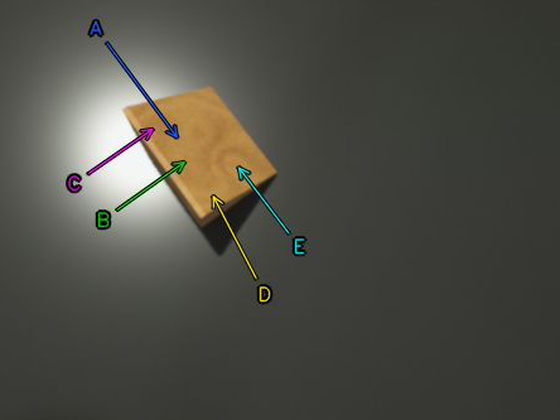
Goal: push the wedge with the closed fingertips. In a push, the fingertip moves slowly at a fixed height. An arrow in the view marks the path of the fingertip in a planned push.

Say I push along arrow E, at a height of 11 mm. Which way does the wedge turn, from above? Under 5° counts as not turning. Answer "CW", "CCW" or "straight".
CCW
